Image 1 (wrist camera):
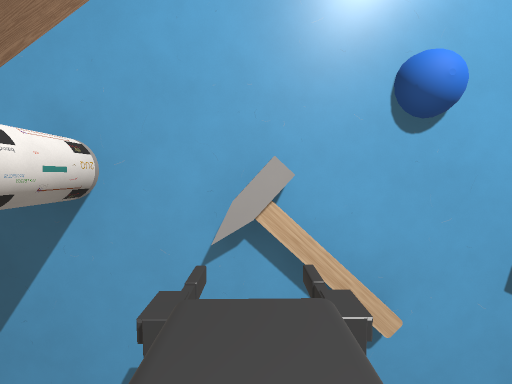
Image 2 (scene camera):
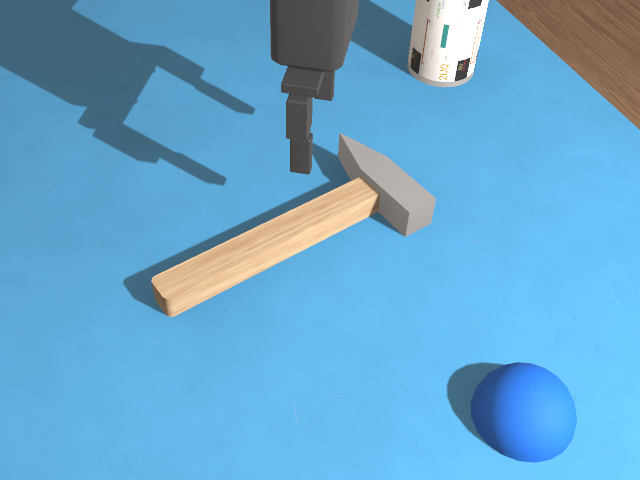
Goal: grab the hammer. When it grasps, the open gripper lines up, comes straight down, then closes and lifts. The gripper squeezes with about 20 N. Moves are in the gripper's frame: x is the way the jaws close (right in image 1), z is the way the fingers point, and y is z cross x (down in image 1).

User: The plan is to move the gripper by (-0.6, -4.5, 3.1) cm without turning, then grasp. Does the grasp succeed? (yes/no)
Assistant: yes

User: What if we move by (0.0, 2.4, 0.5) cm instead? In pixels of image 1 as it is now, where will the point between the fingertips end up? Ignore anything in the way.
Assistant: (254, 303)

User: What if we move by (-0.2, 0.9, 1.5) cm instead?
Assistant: (252, 276)
